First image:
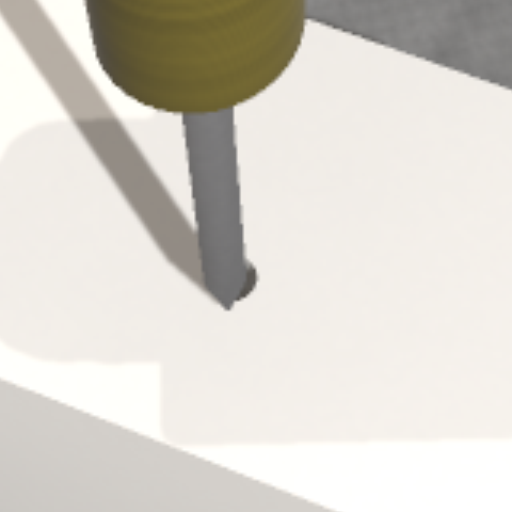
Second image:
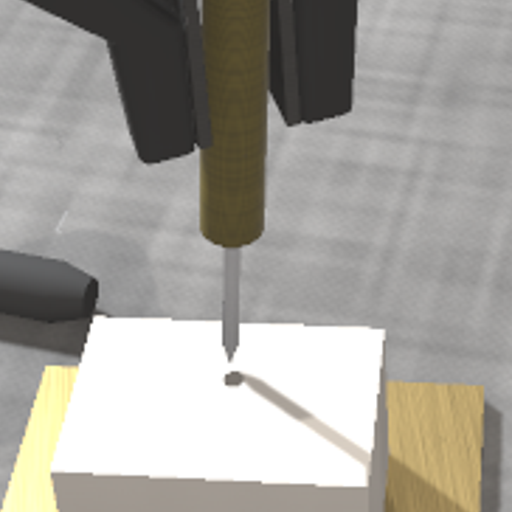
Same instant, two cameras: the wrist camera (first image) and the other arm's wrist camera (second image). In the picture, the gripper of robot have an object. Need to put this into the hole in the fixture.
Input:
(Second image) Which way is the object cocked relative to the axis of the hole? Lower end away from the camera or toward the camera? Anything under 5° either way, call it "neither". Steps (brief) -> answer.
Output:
If it were straight, the object would be seen about 43° from end-on
It's seen about 45° from end-on
Its upper end leans 45 - 43 = 2° away from the camera, so its lower end points toward the camera
=> neither
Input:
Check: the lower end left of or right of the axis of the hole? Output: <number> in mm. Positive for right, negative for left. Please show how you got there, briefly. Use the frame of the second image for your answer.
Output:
Lower end at [230, 361], hole at [233, 379]
Gap along the axis ≈ 1.1 mm
Pushed straight in, it lands at [230, 366]
Its miss has a component of 1.7 px left
Scale that way ≈ 6.15 px/mm
Offset = 1.7 / 6.15 = 0.3 mm
=> -0.3
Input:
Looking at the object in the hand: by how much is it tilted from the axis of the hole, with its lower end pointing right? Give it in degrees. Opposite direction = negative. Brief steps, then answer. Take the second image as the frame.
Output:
Lower end at [230, 361]
50 mm back along its center line: [233, 118]
If it were straight, that would be at [205, 128]
The difference has a component of 29.0 px right
At about 6.72 px/mm, that's 29.0 / 6.72 = 4.3 mm
Its upper end leans asin(4.3 / 50) = 5° that way, so its lower end points left
=> -5
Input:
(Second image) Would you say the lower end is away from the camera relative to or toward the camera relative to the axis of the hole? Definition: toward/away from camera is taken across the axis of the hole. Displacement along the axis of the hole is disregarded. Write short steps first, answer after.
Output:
The second image: lower end at [230, 361], hole at [233, 379]
The first image: lower end at [228, 307], hole at [230, 277]
Let g be the gap along the axis, d the offset away from the second image's camera, and s the offset to the right in the second image
s ≈ -0.3 mm
In the second image it looks 2.8 mm out along the axis: 0.67 g + 0.74 d = 2.8
In the first image it looks -1.9 mm out along the axis: 0.49 g - 0.87 d + 0.08 s = -1.9
Solving: g = 1.1 mm, d = 2.8 mm
=> away
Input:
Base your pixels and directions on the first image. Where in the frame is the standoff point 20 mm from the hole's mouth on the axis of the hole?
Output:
[246, 88]
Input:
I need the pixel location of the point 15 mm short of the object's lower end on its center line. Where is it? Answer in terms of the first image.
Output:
[214, 180]
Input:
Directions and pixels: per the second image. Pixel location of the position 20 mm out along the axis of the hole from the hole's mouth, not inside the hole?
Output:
[224, 291]
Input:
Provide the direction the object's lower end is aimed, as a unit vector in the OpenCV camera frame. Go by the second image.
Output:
[-0.05, 0.86, 0.50]
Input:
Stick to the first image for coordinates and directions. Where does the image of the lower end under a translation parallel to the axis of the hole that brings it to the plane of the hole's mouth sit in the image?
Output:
[227, 316]
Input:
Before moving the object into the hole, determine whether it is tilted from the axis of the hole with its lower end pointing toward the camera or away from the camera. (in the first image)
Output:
away
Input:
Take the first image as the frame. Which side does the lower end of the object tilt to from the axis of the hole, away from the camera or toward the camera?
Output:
away
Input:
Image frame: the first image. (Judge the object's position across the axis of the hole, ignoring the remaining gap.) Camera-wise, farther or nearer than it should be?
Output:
Nearer
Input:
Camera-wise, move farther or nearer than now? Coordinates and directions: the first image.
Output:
Farther
